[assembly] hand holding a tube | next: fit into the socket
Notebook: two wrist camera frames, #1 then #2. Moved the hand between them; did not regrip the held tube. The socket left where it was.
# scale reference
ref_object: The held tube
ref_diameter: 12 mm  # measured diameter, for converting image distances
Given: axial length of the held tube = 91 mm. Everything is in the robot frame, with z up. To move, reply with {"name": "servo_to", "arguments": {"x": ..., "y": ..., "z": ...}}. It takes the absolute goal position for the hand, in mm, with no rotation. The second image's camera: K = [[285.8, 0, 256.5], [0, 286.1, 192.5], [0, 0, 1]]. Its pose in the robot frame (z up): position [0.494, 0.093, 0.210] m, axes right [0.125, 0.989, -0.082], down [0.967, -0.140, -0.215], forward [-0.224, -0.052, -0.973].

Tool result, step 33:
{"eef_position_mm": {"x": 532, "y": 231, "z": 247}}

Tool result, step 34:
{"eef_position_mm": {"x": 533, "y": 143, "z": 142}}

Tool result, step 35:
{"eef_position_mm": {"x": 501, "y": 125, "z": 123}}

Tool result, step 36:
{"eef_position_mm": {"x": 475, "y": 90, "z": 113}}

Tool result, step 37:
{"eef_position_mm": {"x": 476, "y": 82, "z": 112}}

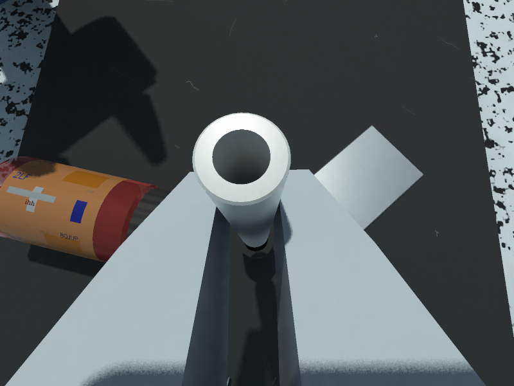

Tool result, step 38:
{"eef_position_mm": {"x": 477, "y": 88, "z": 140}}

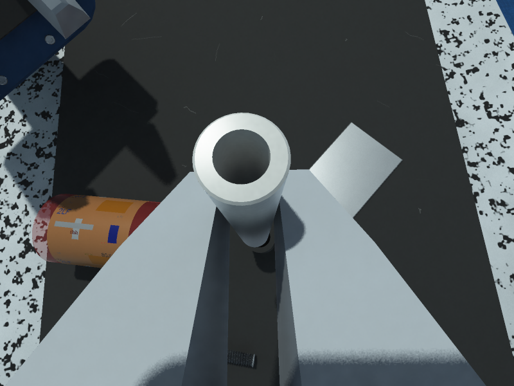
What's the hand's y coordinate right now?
88

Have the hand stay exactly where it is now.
{"name": "servo_to", "arguments": {"x": 477, "y": 88, "z": 140}}

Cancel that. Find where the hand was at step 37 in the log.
{"x": 476, "y": 82, "z": 112}
